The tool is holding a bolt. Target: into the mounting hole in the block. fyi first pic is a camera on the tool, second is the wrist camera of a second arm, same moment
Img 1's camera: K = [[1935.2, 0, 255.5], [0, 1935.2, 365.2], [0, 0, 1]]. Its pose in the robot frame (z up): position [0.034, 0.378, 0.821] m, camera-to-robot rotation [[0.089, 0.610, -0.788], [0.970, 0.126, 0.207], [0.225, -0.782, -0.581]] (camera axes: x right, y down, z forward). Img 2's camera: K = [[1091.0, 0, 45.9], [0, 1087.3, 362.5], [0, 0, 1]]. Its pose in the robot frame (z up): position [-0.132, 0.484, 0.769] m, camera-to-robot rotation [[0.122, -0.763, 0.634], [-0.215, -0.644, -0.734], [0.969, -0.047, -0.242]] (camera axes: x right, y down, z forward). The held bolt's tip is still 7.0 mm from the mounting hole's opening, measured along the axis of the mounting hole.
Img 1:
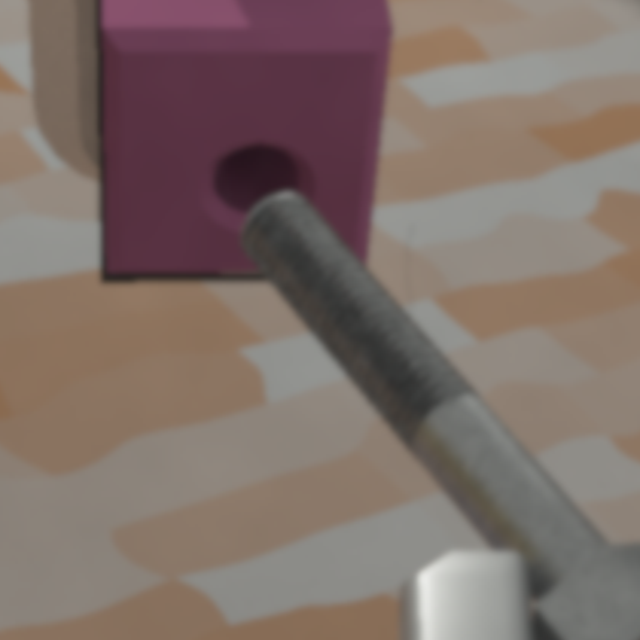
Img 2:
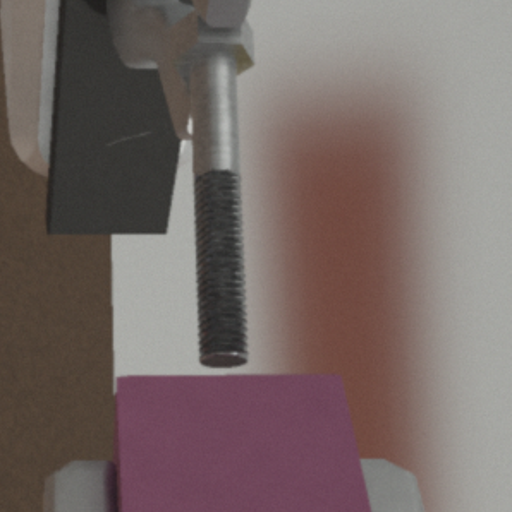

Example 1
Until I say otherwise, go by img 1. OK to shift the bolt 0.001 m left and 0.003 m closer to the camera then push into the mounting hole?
No. That move goes the wrong way. Tilt the bolt's back end 25° left and 3° closer to the camera, pivoting on its leading end. Shift the bolt 0.001 m left and 0.003 m farther from the camera. Then slide it straight in.
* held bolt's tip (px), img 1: [274, 224]
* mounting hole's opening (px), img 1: [257, 188]
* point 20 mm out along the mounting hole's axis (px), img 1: [279, 412]
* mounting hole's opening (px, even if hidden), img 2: [199, 421]
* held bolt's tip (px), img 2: [223, 362]
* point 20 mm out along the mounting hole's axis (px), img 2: [183, 272]
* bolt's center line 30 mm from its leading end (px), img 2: [213, 87]
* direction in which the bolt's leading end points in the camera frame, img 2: [-0.01, 0.96, -0.27]
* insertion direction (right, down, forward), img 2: [-0.01, 0.75, -0.66]
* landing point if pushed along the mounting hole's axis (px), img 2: [231, 418]
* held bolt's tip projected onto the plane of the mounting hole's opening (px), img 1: [266, 152]
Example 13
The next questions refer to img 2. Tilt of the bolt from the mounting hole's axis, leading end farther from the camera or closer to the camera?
farther
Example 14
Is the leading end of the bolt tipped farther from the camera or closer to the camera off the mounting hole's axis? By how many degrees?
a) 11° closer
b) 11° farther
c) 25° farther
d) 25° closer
c
